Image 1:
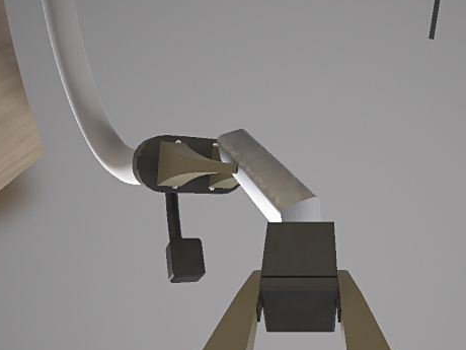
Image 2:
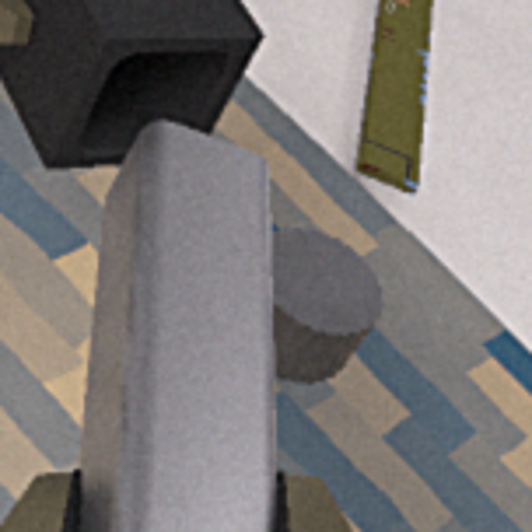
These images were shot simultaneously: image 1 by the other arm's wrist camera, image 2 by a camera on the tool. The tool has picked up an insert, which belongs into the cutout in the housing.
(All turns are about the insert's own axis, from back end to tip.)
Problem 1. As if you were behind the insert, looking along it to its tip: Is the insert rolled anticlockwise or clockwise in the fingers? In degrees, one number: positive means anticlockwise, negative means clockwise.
-24.7
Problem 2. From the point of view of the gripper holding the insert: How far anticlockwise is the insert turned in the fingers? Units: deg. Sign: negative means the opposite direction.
-24.7
